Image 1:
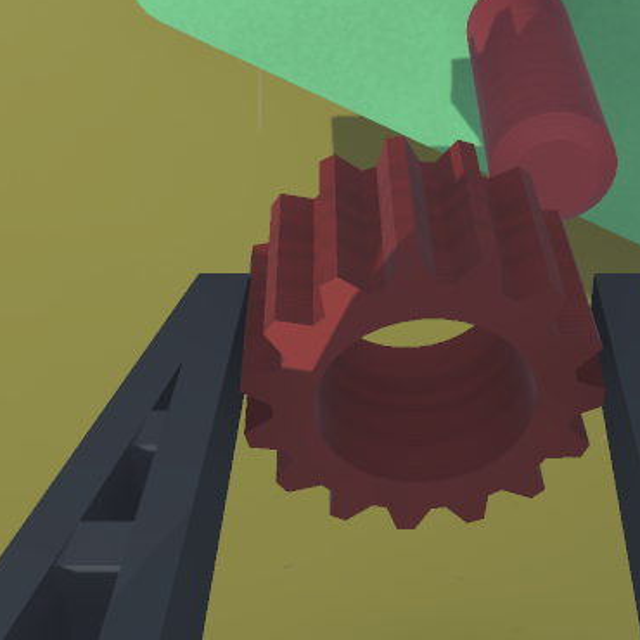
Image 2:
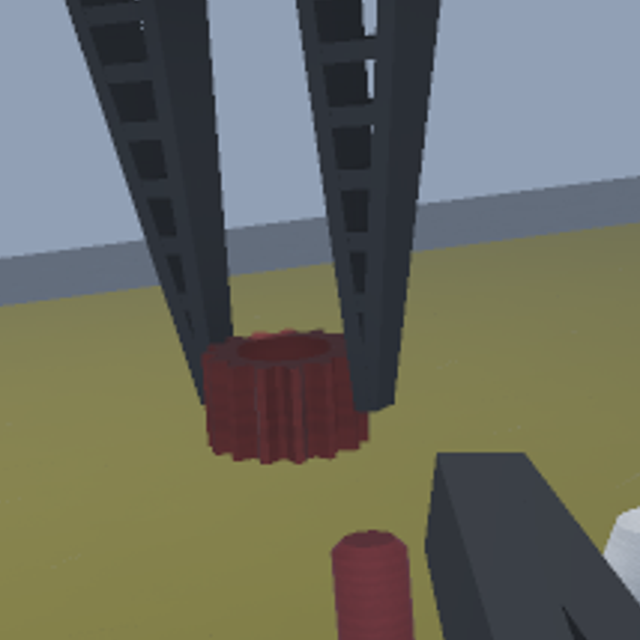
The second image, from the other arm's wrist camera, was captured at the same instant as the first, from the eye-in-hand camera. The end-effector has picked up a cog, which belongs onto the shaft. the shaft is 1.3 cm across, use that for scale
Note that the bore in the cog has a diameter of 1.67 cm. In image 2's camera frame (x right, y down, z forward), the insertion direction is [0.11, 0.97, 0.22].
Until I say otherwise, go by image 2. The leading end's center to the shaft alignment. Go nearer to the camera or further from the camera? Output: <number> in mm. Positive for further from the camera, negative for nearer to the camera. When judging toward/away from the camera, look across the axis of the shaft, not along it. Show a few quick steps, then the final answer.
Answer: Image 2: leading end at [288, 440], shaft at [368, 538]
Image 1: leading end at [411, 274], shaft at [555, 179]
Let g be the gap along the axis, d the offset away from image 2's camera, and s the offset to the right in image 2
s ≈ -12.0 mm
In image 2 it looks 17.8 mm out along the axis: 0.95 g + 0.31 d + 0.01 s = 17.8
In image 1 it looks 4.9 mm out along the axis: 0.54 g - 0.8 d - 0.26 s = 4.9
Solving: g = 16.1 mm, d = 8.6 mm
Final answer: -8.6

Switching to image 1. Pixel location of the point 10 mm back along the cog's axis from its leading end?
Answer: [419, 349]

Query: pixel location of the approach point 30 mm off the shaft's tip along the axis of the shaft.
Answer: [607, 384]

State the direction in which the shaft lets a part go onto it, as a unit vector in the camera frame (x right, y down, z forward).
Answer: [-0.04, -0.56, 0.83]

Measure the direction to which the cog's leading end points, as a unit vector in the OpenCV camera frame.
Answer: [-0.08, -0.57, 0.82]

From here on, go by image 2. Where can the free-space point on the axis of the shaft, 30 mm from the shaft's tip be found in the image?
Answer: [354, 366]

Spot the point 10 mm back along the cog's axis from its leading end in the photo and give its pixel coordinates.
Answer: [285, 384]

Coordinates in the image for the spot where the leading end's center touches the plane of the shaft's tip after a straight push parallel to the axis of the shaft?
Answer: [296, 528]

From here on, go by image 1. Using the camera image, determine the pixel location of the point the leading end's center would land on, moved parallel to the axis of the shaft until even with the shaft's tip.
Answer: [406, 177]

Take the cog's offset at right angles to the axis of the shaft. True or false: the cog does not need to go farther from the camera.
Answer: False

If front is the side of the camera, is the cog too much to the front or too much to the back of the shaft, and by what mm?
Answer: Too much to the front, 2.8 mm.
